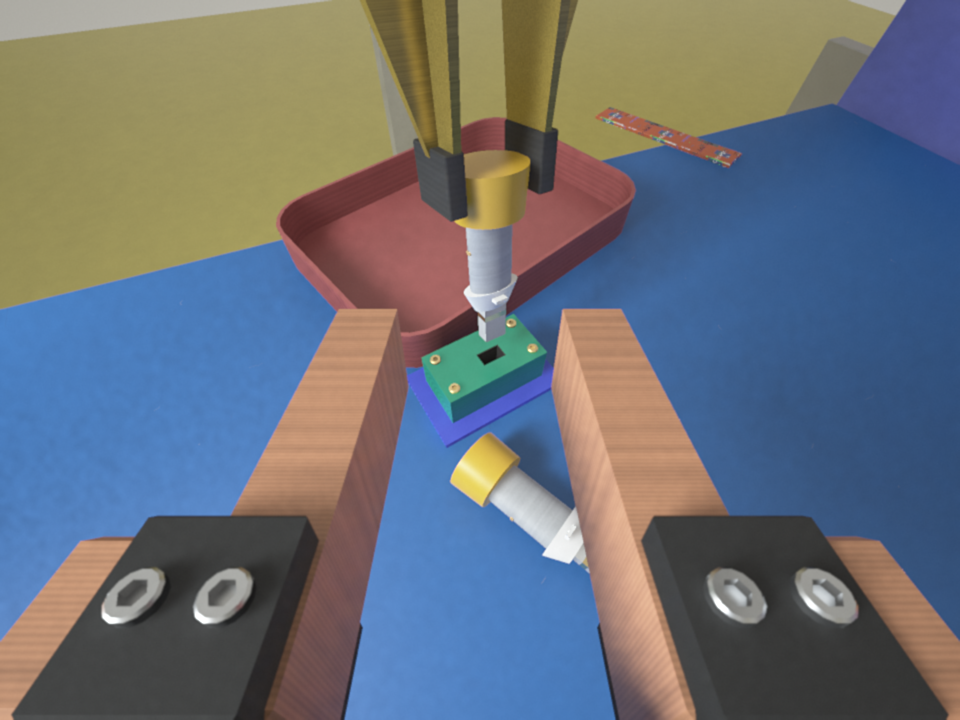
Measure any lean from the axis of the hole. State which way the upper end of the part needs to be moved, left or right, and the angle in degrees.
Right, 3 degrees

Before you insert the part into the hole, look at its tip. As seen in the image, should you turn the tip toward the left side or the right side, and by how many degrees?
The left side, 3 degrees

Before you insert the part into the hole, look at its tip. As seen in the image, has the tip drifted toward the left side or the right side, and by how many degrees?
The right side, 3 degrees

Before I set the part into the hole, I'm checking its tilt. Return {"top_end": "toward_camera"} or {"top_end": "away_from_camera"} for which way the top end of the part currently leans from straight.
{"top_end": "away_from_camera"}

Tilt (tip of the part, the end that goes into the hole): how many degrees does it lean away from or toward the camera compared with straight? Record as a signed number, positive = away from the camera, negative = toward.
-11°

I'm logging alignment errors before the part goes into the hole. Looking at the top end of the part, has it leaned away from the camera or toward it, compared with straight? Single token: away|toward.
away
